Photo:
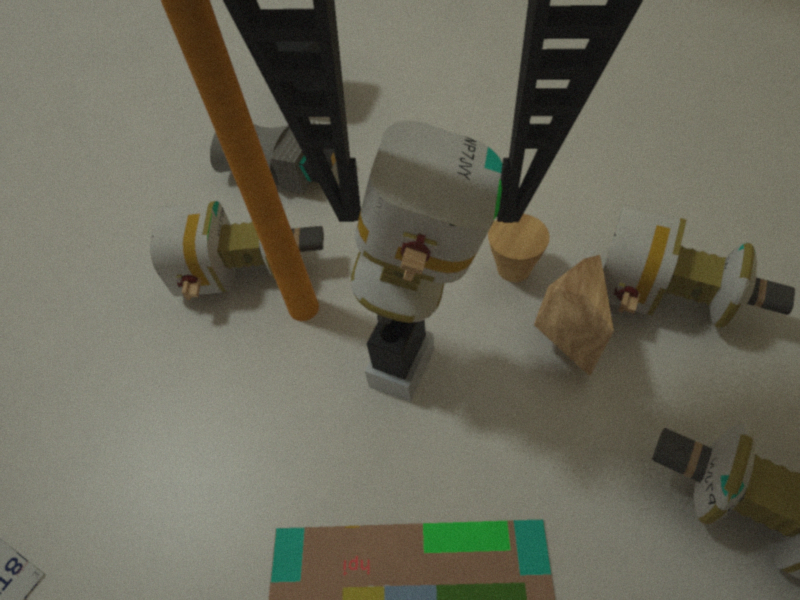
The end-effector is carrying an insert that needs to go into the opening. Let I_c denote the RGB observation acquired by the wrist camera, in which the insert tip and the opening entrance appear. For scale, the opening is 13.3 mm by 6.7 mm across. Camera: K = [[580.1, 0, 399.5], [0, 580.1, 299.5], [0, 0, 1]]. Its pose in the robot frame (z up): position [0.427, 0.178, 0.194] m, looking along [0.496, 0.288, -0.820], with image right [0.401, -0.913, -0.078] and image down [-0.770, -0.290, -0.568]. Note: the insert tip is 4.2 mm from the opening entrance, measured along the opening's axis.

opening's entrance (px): (395, 325)
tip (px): (386, 310)
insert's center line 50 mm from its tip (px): (425, 208)
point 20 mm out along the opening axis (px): (389, 290)
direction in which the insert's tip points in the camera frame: [-0.23, 0.55, 0.80]
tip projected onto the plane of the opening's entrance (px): (387, 317)
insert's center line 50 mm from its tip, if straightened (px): (367, 205)
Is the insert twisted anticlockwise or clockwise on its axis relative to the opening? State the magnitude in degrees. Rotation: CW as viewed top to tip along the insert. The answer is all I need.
anticlockwise, 12 degrees
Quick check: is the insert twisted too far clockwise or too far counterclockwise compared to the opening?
counterclockwise
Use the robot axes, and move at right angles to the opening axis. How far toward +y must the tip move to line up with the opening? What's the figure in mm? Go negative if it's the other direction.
-4
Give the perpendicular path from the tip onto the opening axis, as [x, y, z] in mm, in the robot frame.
[-1.9, -3.9, 0.0]
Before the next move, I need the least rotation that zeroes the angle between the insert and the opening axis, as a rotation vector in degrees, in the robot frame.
[-16, -7, 0]
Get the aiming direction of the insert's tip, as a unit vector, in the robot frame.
[-0.12, 0.28, -0.95]
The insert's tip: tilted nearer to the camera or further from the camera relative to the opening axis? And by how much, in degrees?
further, 3 degrees
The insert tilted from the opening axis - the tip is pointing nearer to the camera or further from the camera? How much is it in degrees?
further, 3 degrees
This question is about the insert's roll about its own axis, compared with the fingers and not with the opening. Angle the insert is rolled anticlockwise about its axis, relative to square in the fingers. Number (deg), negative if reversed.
-10
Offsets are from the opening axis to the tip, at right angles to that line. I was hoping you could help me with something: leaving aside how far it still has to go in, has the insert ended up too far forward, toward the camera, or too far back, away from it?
back
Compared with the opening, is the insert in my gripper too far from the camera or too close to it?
It's too far from the camera.
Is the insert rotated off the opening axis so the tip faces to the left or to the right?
left
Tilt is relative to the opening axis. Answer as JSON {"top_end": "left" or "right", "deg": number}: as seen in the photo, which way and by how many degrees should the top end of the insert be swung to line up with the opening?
{"top_end": "left", "deg": 17}
